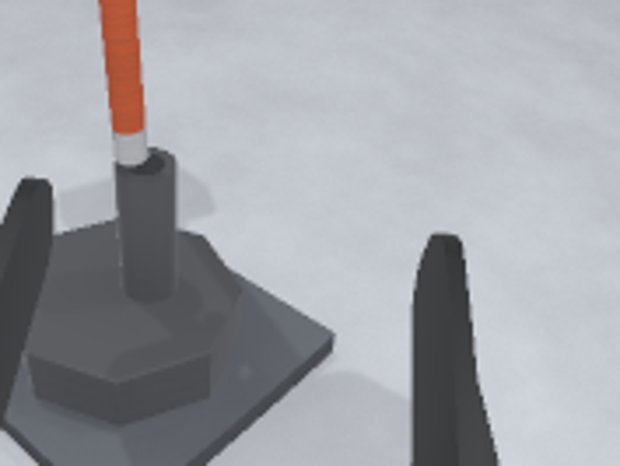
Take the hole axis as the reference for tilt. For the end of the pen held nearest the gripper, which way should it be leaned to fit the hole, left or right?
right
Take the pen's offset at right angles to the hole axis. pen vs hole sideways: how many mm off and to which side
3.9 mm, left
